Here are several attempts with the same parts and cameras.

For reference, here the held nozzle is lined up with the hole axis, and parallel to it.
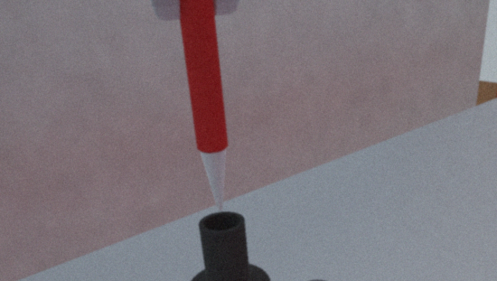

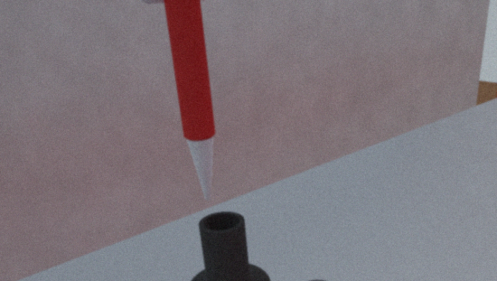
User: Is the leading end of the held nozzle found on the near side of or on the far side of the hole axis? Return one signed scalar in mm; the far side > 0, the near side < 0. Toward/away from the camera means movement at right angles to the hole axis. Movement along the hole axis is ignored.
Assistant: -1.0

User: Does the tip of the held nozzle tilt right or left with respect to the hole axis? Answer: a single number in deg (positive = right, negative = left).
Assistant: 0

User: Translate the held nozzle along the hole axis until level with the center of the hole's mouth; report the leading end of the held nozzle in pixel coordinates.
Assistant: (211, 224)

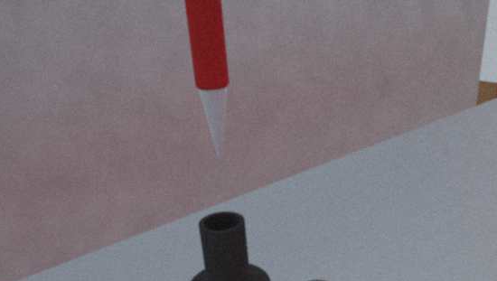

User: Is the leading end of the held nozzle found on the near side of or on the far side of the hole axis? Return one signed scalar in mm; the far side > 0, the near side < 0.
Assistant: -3.4

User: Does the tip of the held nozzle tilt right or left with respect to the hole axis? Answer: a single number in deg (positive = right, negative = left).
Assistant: 0

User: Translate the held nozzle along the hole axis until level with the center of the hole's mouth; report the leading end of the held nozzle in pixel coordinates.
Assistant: (228, 224)

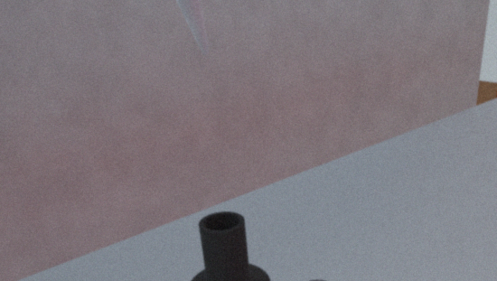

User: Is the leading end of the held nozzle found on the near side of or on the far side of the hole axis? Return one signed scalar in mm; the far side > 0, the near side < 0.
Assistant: -9.9

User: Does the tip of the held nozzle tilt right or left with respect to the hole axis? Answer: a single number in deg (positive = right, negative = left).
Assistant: 12

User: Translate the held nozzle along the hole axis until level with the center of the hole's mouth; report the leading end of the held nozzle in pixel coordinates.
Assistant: (227, 232)

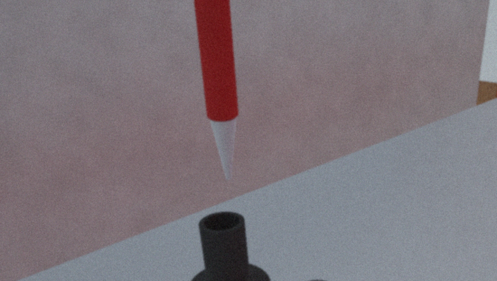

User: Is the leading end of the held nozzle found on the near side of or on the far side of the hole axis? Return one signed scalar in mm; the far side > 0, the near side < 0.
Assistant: 3.4

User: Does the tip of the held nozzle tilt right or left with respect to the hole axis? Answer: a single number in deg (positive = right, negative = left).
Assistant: -1

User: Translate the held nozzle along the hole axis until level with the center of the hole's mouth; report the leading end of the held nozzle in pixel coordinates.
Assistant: (232, 216)
